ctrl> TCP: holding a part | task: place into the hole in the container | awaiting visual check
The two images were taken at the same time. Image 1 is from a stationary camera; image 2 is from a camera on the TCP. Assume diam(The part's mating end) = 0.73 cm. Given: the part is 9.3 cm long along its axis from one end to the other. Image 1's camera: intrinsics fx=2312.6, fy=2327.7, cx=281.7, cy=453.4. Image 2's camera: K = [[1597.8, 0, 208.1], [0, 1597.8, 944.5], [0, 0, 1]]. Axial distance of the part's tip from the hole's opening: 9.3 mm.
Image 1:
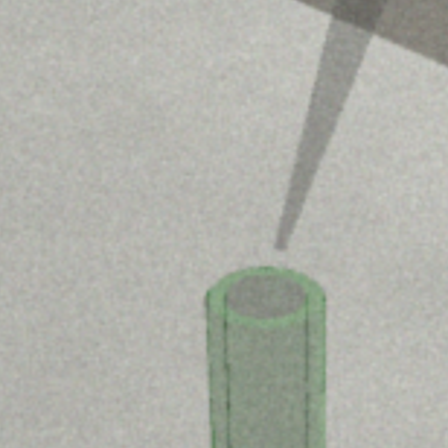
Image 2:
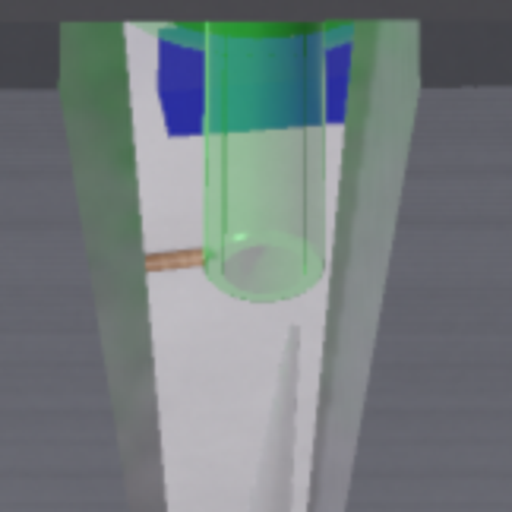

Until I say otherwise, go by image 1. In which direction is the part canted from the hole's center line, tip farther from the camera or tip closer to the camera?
Closer
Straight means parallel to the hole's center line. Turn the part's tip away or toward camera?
away
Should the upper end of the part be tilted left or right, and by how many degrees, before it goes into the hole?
Left, 18 degrees
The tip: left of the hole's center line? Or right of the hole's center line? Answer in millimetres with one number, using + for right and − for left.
2
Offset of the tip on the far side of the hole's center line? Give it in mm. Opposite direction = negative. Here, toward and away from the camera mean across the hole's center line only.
-4
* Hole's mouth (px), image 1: (265, 296)
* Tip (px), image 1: (279, 248)
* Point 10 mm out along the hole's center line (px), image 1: (263, 227)
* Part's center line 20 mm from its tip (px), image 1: (327, 101)
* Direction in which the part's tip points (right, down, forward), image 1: [-0.29, 0.83, 0.48]
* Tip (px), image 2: (294, 329)
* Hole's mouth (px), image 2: (264, 270)
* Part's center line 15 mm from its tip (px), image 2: (281, 420)
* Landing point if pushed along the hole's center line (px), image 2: (294, 259)
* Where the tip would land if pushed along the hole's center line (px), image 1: (280, 312)
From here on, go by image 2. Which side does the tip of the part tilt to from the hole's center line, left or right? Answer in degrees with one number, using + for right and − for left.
6
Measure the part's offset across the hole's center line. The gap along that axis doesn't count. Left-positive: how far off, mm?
-4 mm
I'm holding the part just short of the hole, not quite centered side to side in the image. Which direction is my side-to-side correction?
Leftward.
